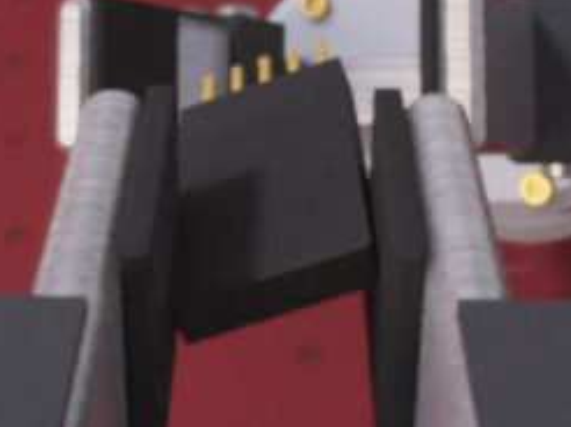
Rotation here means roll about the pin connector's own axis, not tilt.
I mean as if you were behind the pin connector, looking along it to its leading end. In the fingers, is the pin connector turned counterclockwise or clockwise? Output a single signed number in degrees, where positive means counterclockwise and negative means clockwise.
20
